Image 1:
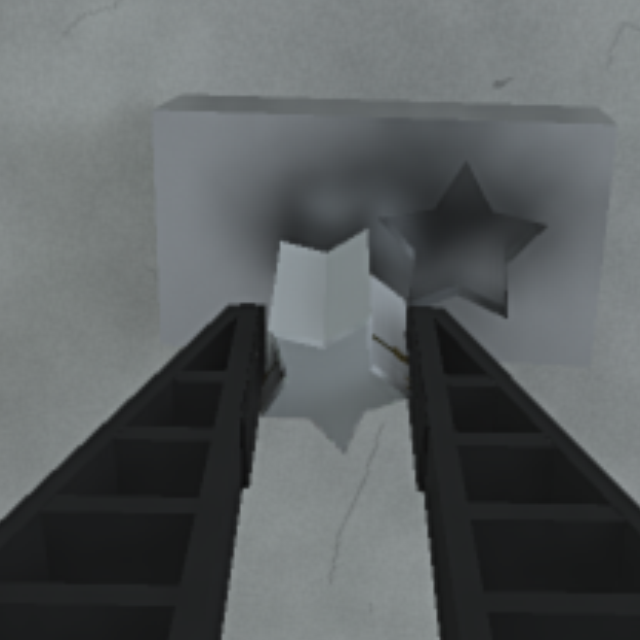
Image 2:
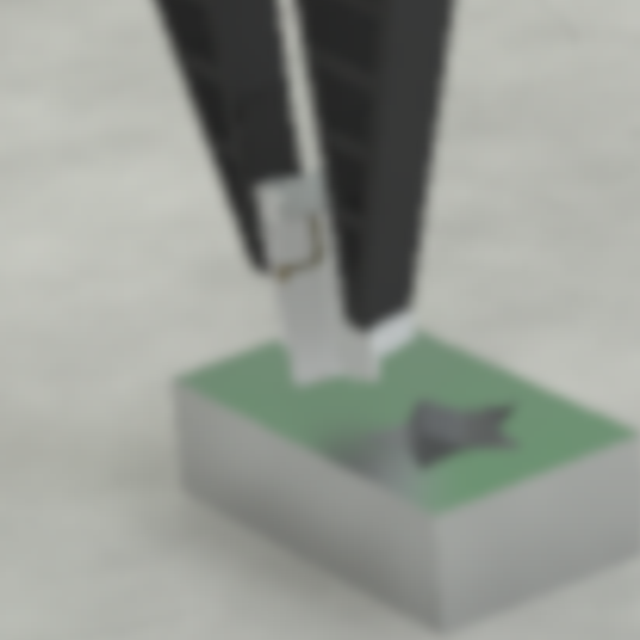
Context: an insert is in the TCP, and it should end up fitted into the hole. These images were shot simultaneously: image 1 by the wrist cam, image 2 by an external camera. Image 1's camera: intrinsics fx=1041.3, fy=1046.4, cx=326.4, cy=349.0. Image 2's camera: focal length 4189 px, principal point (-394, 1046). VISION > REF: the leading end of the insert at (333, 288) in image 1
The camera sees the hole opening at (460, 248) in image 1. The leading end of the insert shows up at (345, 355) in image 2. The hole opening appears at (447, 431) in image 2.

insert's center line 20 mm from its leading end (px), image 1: (332, 348)
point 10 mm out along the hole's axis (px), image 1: (462, 266)
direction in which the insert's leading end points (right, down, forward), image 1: [0.01, -0.47, 0.88]
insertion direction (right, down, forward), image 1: [0.10, -0.35, 0.93]
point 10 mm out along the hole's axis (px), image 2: (444, 373)
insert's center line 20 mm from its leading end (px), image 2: (329, 247)
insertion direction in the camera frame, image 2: [0.16, 0.83, 0.53]
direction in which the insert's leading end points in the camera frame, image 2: [0.24, 0.74, 0.63]
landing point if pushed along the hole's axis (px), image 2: (348, 404)
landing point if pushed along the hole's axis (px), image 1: (338, 272)
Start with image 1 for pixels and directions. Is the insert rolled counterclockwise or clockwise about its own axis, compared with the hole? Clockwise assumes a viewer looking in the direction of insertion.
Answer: clockwise
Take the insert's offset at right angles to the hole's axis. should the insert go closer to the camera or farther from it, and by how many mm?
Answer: closer to the camera, 6 mm
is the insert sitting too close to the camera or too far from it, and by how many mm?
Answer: too far from the camera, 6 mm
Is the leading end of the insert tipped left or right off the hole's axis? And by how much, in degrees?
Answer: 5° left
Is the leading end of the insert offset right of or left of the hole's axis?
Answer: left
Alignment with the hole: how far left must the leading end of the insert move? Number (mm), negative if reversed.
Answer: -19
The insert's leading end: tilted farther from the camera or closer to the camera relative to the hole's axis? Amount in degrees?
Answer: 7° closer
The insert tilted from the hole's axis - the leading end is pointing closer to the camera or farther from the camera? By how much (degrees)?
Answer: 7° closer
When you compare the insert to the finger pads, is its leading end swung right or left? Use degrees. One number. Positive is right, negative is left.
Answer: 0
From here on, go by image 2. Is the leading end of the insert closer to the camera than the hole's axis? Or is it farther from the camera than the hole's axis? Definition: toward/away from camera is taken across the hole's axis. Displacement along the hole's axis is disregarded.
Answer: farther
